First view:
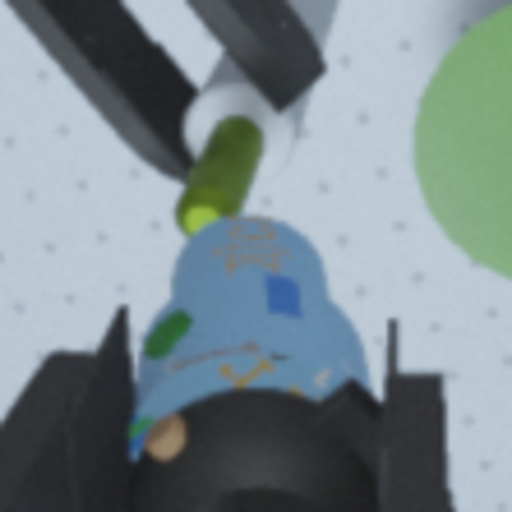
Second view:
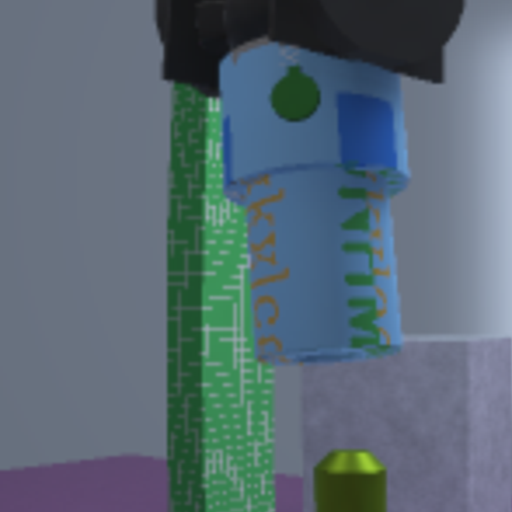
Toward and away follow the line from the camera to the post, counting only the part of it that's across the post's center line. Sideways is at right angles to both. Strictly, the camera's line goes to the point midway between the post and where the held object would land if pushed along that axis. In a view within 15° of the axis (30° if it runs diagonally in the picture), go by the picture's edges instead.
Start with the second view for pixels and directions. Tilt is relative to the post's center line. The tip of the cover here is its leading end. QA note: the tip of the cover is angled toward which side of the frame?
Right
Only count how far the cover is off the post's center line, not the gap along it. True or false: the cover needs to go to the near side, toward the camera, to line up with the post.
True
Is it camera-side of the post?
No.
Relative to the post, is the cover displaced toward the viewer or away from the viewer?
Away from the viewer
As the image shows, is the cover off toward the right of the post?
No
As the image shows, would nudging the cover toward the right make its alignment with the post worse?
No
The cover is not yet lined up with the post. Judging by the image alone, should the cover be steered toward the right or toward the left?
Toward the right
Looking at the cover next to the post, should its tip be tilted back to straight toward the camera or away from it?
Its tip should be tilted back away from the camera.
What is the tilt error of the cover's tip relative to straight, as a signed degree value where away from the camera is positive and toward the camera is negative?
-6.5°
